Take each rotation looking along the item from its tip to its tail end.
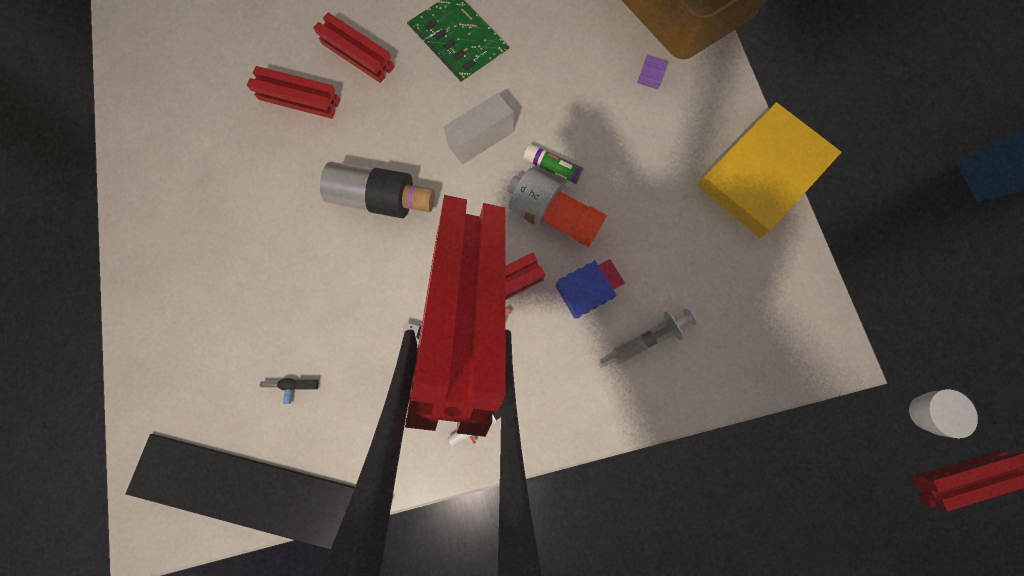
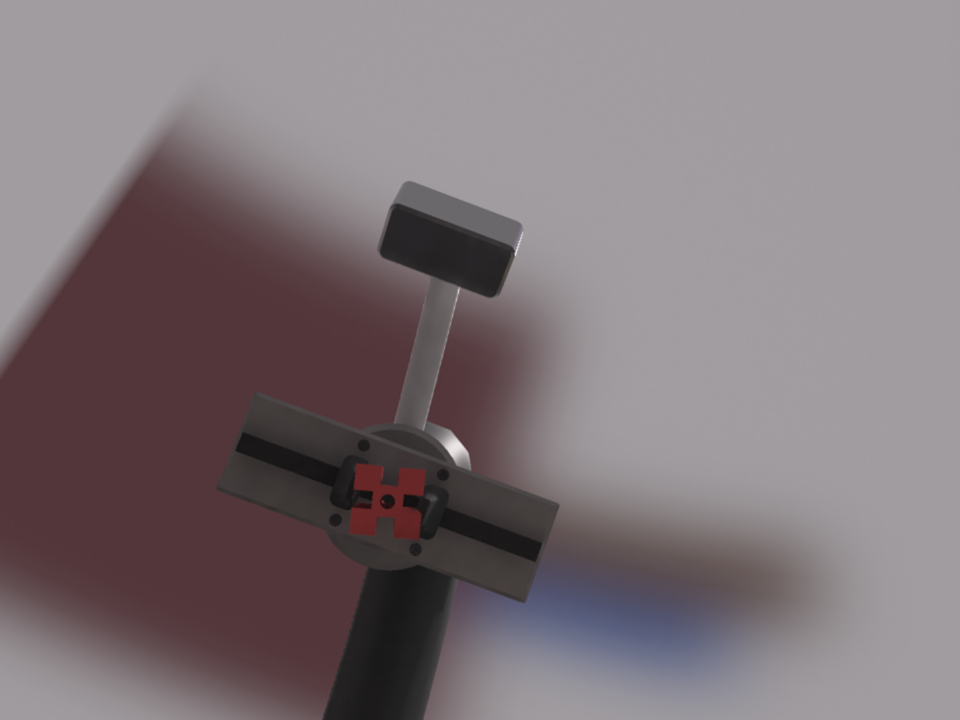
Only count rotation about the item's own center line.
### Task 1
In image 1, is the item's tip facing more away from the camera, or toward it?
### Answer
Away
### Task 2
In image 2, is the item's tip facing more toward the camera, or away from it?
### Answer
Toward
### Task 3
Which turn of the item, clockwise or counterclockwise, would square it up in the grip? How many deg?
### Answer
15° clockwise
